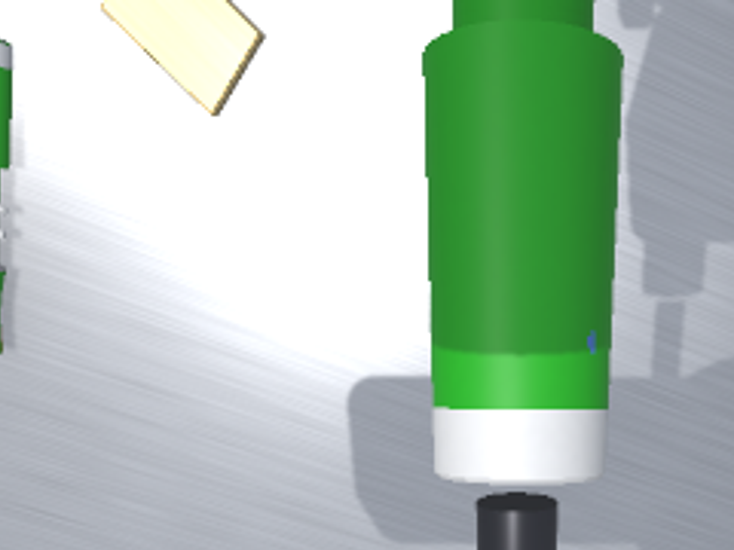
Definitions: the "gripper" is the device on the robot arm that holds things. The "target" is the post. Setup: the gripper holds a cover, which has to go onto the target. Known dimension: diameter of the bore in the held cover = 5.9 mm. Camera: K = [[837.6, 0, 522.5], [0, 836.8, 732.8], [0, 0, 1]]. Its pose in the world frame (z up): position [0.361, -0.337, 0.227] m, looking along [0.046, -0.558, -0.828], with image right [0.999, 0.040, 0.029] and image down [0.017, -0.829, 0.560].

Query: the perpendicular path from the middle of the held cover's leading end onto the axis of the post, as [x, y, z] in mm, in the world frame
[-0.2, 0.0, 0.1]

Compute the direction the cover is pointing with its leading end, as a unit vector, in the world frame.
[0.02, -0.98, 0.21]

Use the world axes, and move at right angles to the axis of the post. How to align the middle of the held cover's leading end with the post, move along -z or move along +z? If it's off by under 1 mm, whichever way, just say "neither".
neither

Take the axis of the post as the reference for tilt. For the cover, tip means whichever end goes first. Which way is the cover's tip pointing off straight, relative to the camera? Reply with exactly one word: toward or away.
toward

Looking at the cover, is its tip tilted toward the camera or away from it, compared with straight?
toward

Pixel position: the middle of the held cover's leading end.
(520, 476)

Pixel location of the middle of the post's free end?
(517, 501)

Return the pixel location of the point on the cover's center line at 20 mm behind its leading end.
(522, 110)

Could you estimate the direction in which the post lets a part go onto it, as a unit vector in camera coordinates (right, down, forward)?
[-0.01, 0.87, 0.48]

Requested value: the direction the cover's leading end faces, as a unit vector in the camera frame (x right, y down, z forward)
[-0.01, 0.93, 0.38]

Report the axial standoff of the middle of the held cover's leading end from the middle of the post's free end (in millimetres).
2 mm

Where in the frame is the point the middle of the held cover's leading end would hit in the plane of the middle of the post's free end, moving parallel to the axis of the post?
(519, 501)

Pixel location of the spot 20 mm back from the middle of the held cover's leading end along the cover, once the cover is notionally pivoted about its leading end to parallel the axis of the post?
(522, 100)
